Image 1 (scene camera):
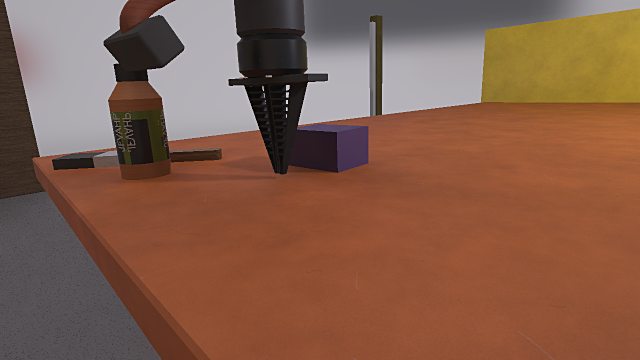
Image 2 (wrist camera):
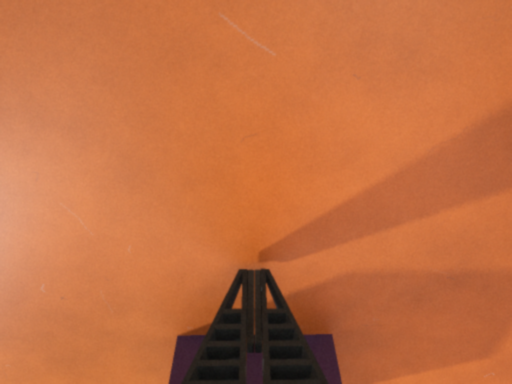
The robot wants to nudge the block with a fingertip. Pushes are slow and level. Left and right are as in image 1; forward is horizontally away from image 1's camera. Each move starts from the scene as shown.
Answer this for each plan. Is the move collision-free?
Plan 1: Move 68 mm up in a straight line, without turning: Yes
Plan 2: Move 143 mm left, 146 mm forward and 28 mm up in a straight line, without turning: Yes
